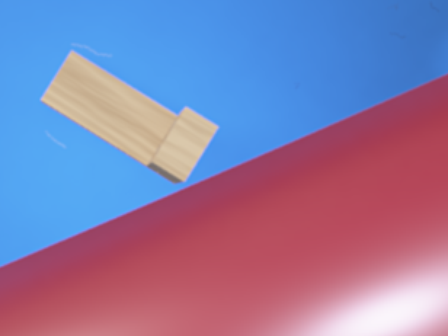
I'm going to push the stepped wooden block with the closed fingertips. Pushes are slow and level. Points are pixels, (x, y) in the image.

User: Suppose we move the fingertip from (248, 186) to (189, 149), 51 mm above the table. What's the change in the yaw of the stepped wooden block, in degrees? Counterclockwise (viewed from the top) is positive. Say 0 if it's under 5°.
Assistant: 0
